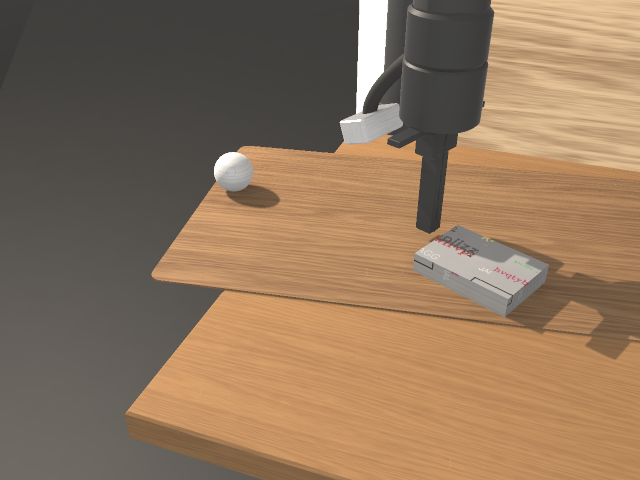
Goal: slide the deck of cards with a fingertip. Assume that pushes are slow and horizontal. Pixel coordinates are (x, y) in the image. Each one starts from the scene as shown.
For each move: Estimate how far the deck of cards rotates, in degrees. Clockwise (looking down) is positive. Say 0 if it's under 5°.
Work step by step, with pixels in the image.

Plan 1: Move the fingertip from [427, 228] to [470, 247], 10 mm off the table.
Center of mass: [479, 267]
Looking along the push, its line passes 21 mm left of the center of mass.
Pushing on the left turns it clockwise.
Answer: 10

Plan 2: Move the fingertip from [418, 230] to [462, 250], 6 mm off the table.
Center of mass: [479, 267]
Looking along the push, its line passes 18 mm left of the center of mass.
Pushing on the left turns it clockwise.
Answer: 6
